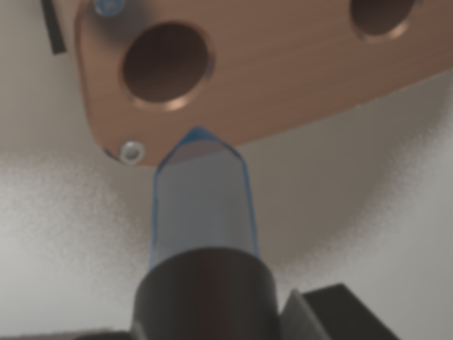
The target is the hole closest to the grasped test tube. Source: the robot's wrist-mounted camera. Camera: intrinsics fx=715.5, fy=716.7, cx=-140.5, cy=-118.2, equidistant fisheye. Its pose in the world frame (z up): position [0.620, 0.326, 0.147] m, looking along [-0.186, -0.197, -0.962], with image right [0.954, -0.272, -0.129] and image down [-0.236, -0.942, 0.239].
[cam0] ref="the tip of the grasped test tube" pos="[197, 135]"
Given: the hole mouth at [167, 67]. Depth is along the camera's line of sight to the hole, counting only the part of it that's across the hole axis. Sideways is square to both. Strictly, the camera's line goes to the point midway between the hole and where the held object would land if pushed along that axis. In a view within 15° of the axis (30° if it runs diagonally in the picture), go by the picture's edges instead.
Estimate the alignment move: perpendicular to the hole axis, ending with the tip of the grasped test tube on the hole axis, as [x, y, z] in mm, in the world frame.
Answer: [-0.5, 3.4, 0.0]

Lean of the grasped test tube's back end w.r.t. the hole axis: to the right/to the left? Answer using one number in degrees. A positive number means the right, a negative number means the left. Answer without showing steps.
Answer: -11

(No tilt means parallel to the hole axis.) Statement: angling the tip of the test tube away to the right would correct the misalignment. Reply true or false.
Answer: false

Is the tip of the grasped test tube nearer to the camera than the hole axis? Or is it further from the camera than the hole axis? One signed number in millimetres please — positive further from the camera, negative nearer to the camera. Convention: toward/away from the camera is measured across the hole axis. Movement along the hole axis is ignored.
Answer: 3.4

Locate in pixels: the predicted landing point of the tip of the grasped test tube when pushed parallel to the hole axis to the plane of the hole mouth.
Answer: [173, 87]

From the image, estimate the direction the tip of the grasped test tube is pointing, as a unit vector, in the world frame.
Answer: [0.23, -0.08, -0.97]

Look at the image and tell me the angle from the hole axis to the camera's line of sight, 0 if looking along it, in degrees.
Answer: 33°

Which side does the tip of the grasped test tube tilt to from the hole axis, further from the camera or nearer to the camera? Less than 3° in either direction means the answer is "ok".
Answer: Further

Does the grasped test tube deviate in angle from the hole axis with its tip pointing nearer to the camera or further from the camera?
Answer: Further

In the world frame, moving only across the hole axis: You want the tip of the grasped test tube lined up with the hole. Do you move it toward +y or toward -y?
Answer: +y

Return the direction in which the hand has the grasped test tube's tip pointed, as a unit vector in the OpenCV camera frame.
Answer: [0.37, -0.21, 0.91]

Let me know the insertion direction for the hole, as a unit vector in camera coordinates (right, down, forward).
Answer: [0.13, -0.24, 0.96]

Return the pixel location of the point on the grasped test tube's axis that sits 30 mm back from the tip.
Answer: [205, 306]

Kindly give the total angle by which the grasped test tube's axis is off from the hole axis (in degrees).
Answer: 14°
